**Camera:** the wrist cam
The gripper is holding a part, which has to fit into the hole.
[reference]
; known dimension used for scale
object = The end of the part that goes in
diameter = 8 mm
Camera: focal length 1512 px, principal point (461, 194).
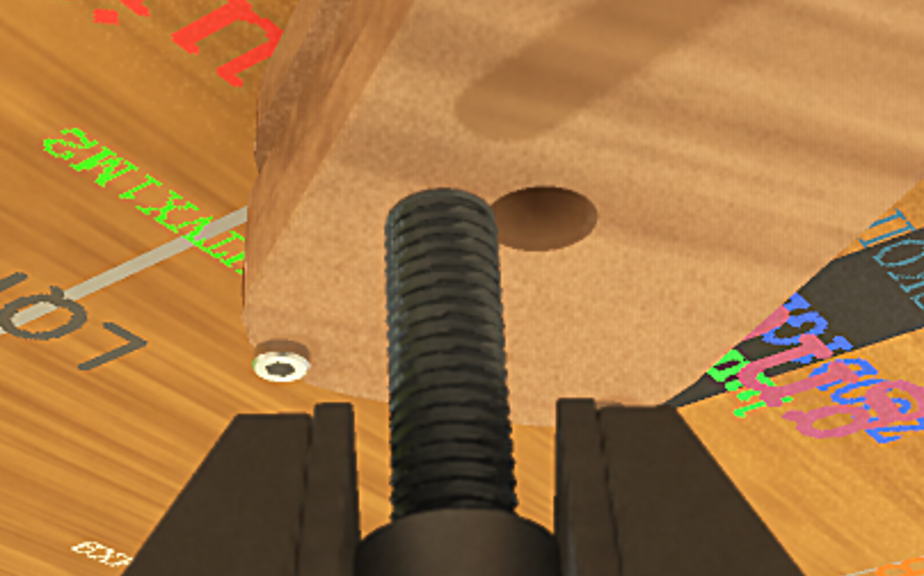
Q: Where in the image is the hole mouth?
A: (540, 220)
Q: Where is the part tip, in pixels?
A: (440, 219)
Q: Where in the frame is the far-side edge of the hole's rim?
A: (540, 251)
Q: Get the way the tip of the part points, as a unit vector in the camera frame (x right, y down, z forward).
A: [-0.05, -0.79, 0.61]
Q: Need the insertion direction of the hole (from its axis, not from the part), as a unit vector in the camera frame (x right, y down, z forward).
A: [-0.02, -0.81, 0.58]
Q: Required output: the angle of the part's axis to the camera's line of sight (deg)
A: 53.1°
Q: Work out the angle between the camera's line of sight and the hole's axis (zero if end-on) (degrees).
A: 55.4°
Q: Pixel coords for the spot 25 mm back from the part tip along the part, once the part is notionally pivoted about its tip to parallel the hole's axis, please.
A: (445, 559)
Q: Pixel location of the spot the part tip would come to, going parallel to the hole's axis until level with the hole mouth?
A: (439, 155)
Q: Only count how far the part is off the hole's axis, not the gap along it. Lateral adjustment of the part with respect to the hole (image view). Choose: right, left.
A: Right
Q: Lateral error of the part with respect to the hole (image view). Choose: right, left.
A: Left
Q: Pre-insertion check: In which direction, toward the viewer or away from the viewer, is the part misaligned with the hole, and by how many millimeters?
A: Toward the viewer, 8.8 mm
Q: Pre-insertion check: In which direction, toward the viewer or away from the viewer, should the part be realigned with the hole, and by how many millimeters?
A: Away from the viewer, 8.8 mm
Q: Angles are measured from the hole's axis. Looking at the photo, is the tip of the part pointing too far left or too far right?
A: It's pointing too far left.
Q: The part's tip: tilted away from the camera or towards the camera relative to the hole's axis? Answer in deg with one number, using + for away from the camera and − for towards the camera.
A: +2.1
